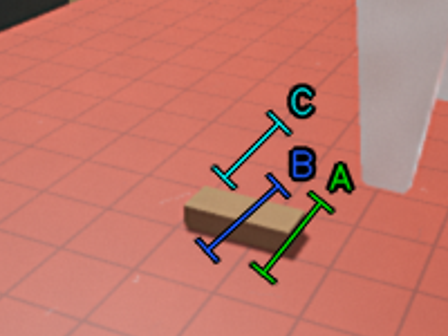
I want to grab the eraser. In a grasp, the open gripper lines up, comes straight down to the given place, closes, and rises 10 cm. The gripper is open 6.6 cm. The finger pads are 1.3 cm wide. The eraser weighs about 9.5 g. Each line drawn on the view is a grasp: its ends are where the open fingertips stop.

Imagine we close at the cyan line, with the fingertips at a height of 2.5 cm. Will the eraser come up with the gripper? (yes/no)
no
